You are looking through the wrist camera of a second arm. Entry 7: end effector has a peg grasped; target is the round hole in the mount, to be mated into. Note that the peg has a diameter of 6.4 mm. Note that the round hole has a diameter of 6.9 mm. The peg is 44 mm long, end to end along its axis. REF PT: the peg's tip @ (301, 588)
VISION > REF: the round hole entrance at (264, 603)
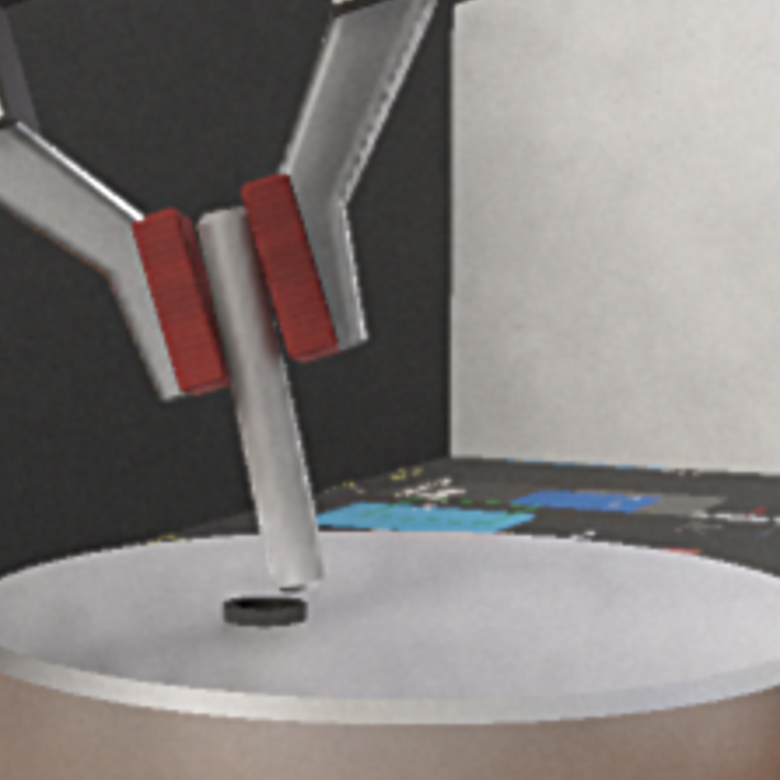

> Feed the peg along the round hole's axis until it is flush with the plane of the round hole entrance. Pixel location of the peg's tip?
(301, 601)

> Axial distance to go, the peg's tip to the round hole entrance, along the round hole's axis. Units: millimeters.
1.5 mm

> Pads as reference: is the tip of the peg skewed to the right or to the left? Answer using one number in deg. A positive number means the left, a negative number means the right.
5

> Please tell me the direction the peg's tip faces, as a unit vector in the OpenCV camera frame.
[0.21, 0.97, 0.12]

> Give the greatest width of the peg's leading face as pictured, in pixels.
39

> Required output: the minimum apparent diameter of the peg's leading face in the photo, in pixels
7

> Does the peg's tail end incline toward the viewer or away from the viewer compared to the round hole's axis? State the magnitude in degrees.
1 degree away

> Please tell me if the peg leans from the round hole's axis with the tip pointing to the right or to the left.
right

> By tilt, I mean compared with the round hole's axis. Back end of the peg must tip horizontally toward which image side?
Right

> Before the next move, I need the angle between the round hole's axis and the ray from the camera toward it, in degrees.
79

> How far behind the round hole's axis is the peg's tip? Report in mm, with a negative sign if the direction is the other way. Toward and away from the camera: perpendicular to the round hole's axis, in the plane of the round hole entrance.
1.4

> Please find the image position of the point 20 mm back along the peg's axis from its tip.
(266, 417)

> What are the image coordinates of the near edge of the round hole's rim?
(264, 609)

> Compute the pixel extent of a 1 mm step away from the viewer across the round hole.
1.7

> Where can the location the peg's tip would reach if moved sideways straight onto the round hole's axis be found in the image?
(264, 590)
